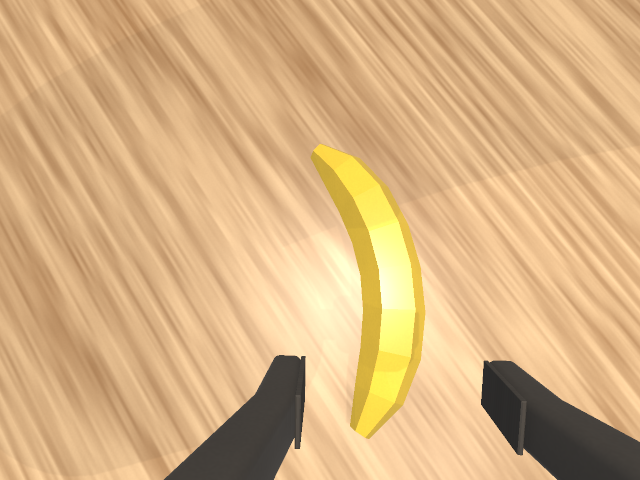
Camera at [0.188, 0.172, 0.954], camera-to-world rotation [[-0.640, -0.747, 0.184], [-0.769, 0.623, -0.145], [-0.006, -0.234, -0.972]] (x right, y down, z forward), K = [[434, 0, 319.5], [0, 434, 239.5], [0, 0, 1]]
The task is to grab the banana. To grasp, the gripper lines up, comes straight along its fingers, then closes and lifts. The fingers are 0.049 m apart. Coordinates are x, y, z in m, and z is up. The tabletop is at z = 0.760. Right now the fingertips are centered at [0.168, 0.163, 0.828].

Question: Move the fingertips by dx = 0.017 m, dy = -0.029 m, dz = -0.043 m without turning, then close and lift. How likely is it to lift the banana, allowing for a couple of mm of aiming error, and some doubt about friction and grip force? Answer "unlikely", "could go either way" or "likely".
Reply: could go either way

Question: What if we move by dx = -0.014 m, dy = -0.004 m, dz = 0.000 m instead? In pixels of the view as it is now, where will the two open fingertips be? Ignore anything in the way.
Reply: [348, 407] and [528, 412]

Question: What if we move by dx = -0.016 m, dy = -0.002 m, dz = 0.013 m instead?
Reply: [351, 428] and [554, 433]

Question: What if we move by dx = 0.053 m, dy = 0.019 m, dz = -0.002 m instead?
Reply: [145, 278] and [308, 282]

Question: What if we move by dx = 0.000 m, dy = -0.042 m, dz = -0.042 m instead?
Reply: [393, 297] and [520, 300]
